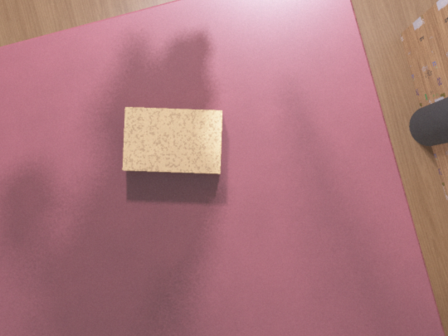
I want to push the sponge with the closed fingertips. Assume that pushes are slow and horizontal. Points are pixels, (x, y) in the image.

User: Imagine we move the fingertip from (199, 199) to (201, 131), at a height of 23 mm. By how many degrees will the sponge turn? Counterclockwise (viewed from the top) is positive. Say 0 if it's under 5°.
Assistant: 40

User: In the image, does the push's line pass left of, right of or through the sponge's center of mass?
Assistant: Right of it

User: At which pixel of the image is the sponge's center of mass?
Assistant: (173, 141)

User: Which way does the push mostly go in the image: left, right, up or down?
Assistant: up
